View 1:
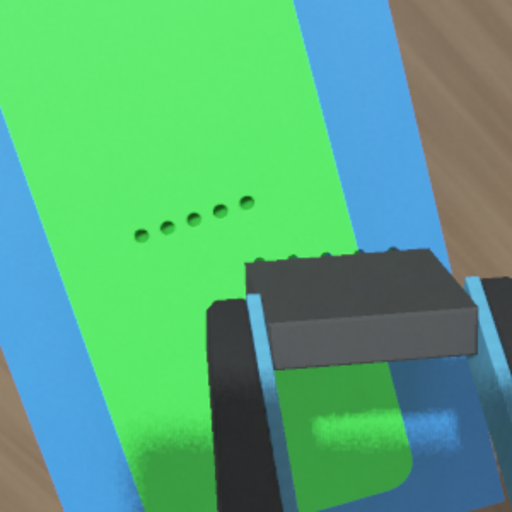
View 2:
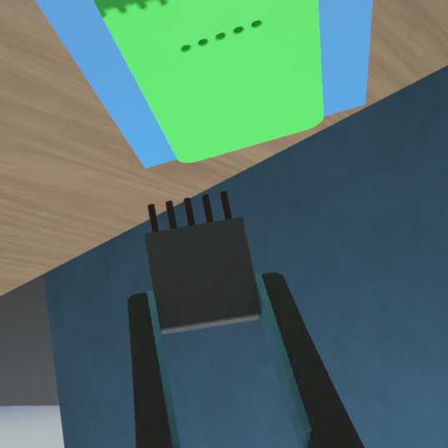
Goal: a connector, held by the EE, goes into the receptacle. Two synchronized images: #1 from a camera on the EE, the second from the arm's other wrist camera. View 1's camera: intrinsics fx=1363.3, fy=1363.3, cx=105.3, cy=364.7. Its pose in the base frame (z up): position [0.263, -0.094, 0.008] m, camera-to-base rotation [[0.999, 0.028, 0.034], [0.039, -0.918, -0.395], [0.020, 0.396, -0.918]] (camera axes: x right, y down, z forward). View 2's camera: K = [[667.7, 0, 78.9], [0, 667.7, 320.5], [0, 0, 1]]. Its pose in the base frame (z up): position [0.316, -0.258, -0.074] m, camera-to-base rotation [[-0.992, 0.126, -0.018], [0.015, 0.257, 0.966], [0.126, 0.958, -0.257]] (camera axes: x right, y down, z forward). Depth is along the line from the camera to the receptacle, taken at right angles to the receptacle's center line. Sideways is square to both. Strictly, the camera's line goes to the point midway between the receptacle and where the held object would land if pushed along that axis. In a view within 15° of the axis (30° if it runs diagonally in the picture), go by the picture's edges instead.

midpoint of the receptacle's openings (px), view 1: (194, 220)
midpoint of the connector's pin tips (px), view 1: (326, 258)
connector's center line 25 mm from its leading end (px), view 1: (373, 339)
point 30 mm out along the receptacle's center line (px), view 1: (216, 303)
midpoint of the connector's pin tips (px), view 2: (186, 198)
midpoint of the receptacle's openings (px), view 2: (220, 36)
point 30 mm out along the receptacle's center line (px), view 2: (249, 174)
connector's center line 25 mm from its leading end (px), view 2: (209, 324)
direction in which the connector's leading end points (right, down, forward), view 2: [-0.13, -0.97, 0.22]
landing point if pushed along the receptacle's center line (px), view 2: (161, 61)
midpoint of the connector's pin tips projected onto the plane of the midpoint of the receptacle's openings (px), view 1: (285, 178)
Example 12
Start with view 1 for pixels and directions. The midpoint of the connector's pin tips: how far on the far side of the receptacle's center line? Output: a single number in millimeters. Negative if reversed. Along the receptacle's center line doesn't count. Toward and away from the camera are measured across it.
-1
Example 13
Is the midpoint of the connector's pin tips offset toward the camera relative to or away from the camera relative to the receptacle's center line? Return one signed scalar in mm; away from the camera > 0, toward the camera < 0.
-1
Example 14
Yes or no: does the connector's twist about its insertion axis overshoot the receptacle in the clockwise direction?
Yes
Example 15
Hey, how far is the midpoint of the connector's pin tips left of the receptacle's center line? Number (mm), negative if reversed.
-12
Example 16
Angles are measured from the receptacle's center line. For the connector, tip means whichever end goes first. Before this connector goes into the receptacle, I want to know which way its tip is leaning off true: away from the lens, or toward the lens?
Away from the lens
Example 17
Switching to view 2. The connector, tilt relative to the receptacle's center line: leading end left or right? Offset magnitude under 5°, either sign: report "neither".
neither
